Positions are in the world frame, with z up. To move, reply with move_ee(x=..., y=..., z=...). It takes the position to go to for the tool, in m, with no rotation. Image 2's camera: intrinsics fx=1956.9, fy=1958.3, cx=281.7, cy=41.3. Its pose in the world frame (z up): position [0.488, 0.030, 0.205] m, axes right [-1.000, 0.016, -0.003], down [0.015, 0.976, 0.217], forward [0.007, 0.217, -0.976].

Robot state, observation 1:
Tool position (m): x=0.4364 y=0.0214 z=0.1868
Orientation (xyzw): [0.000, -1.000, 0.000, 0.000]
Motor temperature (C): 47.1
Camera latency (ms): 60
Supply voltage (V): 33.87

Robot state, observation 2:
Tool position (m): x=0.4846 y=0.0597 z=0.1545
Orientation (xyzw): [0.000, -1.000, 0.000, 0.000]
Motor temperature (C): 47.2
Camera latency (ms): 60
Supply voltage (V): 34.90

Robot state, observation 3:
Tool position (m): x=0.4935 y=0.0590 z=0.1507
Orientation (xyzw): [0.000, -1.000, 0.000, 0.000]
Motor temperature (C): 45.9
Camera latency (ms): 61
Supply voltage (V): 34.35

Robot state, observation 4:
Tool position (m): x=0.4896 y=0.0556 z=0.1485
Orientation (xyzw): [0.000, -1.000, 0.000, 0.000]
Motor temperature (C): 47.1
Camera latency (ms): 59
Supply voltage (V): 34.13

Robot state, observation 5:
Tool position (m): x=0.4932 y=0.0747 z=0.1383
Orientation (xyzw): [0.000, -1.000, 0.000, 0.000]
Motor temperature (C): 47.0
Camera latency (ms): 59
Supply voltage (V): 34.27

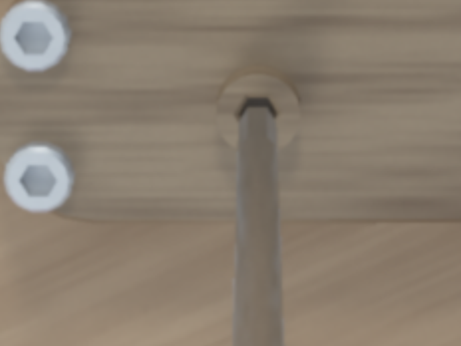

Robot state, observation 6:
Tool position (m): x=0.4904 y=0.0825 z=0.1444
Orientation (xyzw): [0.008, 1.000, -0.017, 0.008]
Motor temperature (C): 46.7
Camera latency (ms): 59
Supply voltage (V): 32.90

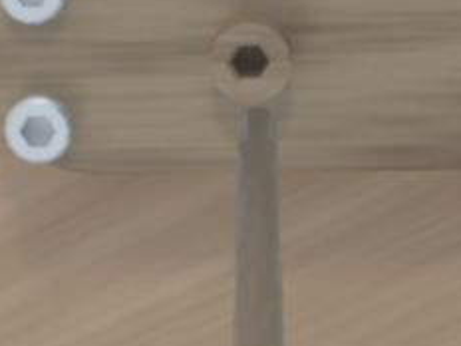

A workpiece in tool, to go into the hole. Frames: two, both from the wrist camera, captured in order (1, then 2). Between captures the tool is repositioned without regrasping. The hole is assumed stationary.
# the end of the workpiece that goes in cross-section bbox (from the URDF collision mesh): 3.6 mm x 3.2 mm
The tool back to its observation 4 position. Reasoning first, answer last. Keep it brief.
Now at x=0.4904 y=0.0825 z=0.1444
Move by x=-0.0008 y=-0.0269 z=0.0041
x: 0.4904 - 0.0008 = 0.4896
y: 0.0825 - 0.0269 = 0.0556
z: 0.1444 + 0.0041 = 0.1485
Final answer: move_ee(x=0.4896, y=0.0556, z=0.1485)
